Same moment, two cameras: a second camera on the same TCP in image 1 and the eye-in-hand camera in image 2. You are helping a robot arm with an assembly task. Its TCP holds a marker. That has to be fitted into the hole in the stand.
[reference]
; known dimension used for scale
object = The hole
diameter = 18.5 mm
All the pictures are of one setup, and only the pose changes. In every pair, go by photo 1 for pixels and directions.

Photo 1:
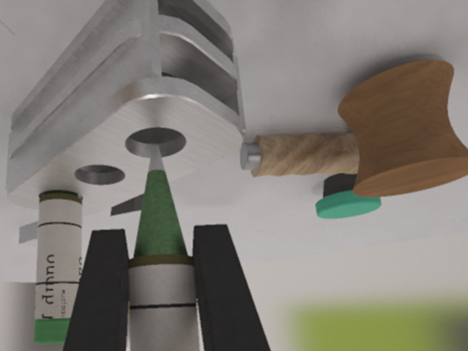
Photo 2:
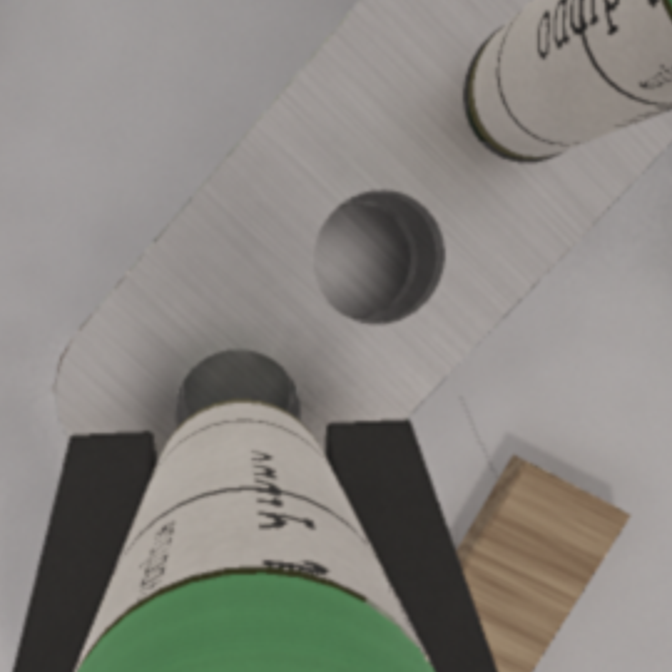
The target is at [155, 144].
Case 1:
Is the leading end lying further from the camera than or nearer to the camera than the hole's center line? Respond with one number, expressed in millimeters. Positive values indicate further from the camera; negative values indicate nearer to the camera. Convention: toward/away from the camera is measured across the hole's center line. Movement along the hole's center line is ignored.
-2
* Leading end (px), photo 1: [155, 146]
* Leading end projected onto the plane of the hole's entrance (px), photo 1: [155, 141]
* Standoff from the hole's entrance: 2 mm

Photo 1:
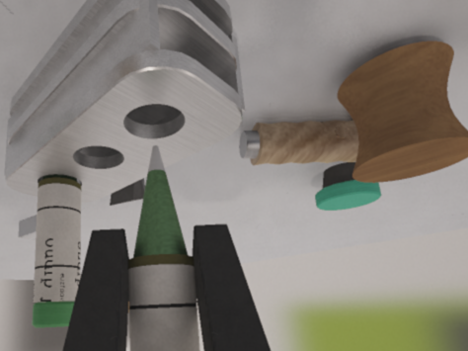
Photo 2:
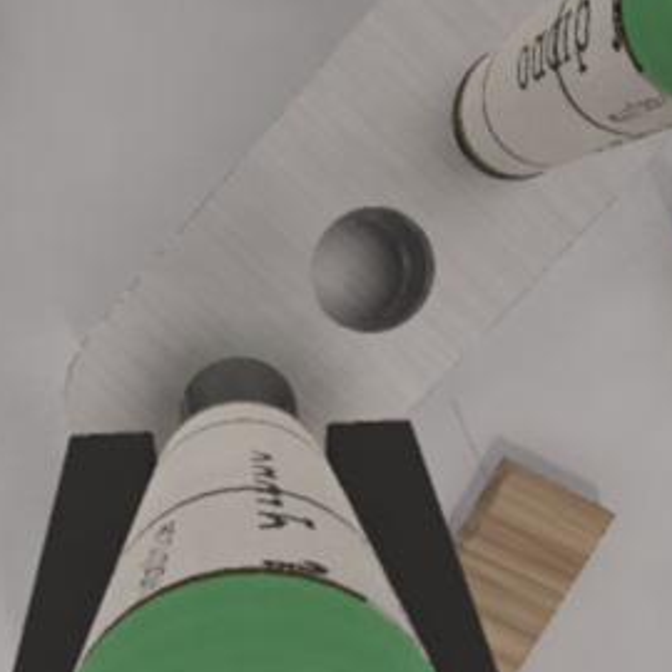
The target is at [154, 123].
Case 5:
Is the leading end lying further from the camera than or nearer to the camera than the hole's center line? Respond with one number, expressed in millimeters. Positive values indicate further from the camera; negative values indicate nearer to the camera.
0
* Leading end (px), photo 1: [155, 146]
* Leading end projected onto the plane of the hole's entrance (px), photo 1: [154, 123]
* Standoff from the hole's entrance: 8 mm

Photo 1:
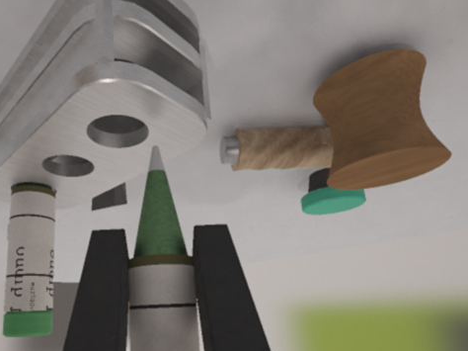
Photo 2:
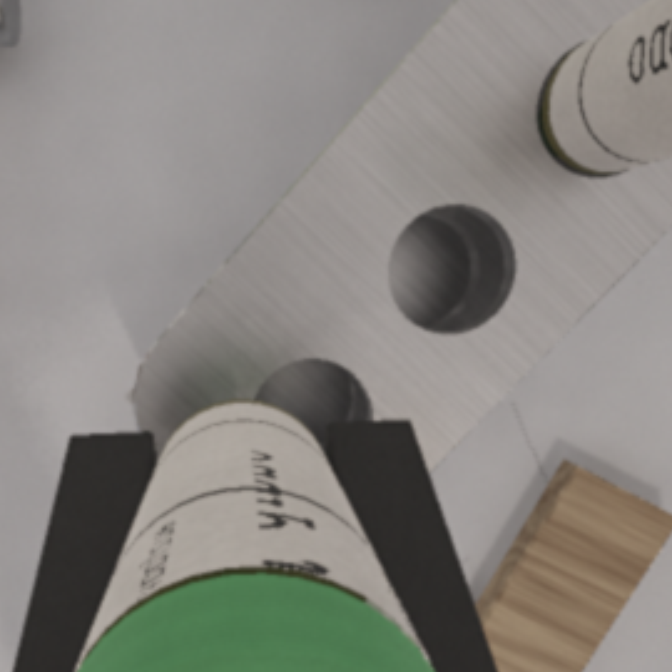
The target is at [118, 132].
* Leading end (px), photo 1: [155, 146]
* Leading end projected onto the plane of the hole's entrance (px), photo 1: [154, 131]
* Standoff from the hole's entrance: 5 mm

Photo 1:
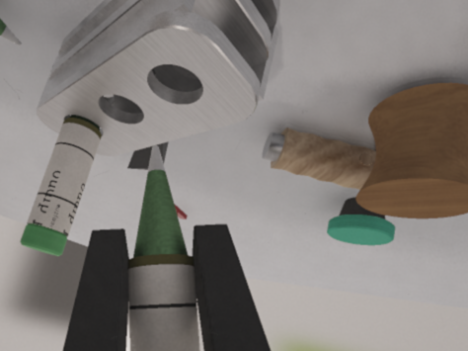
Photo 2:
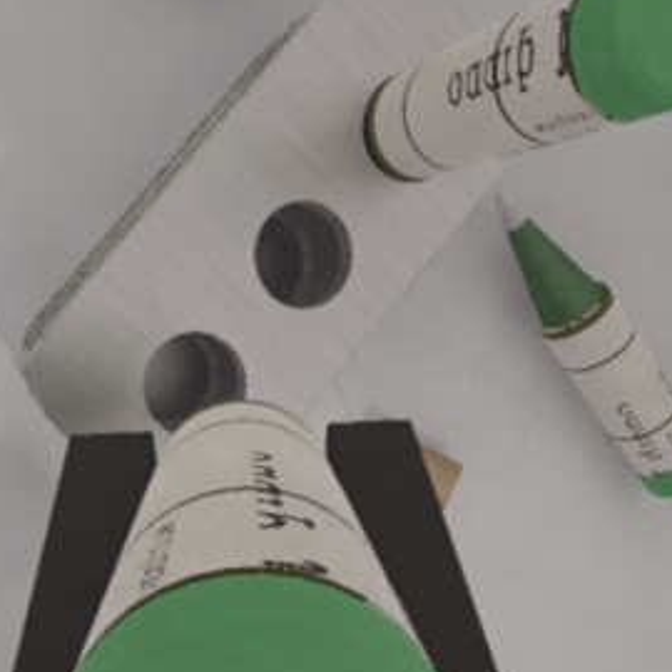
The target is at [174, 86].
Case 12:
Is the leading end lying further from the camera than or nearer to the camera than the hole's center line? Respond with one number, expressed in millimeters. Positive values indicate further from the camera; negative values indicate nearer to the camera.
-4
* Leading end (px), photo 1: [155, 146]
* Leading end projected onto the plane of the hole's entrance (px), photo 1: [175, 78]
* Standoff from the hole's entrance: 24 mm

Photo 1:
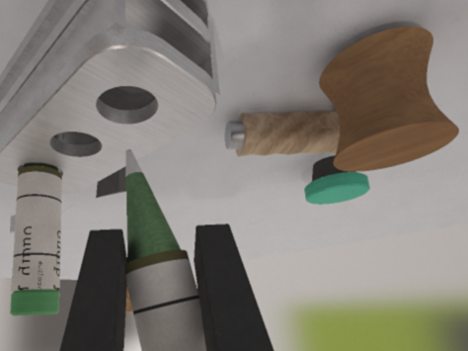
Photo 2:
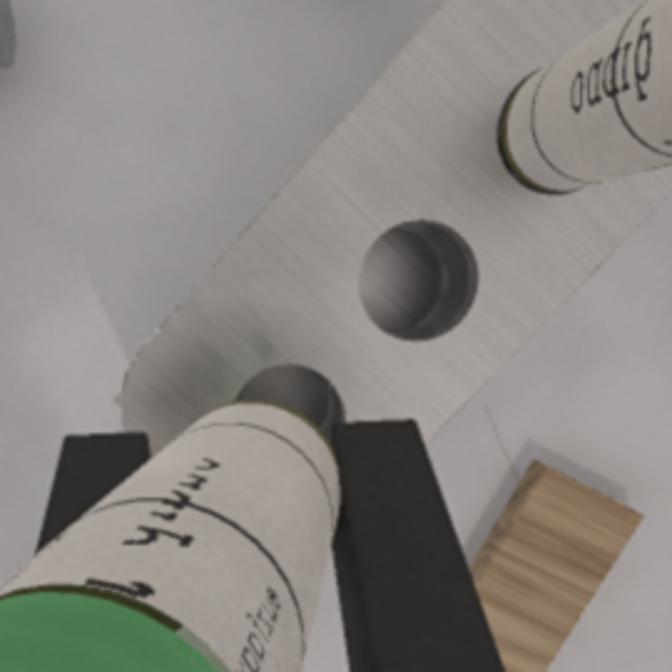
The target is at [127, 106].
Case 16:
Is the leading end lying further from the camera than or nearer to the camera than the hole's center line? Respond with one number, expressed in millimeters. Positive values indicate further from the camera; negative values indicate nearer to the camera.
+2
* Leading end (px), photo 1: [128, 150]
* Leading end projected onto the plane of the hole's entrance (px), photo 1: [127, 111]
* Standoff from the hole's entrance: 13 mm

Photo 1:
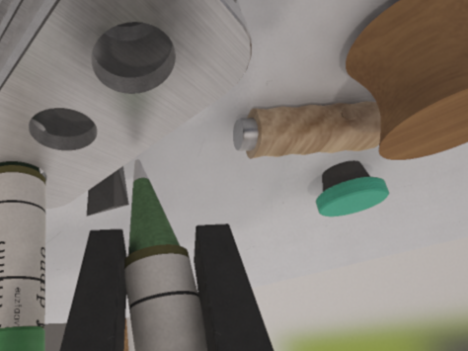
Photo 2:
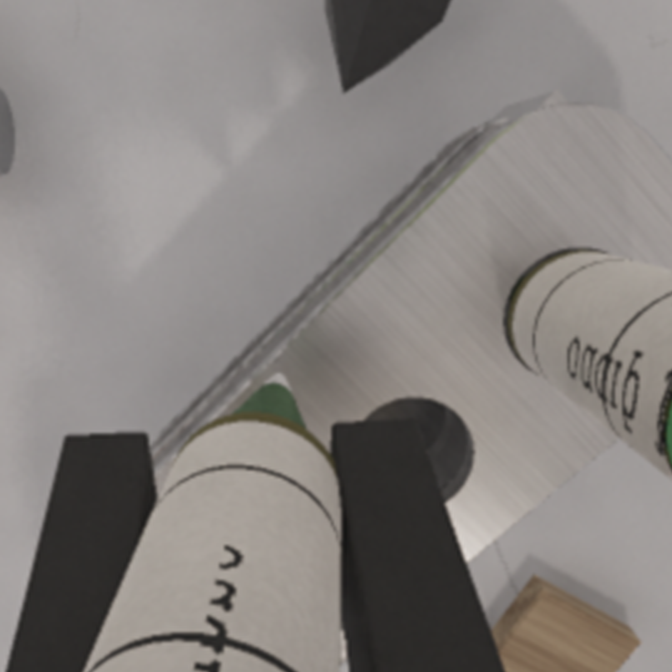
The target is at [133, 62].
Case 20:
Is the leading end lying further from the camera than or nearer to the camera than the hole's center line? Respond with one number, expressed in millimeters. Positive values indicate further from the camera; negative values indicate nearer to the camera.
+34
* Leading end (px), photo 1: [137, 161]
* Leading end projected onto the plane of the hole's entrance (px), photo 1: [136, 151]
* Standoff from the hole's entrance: 4 mm
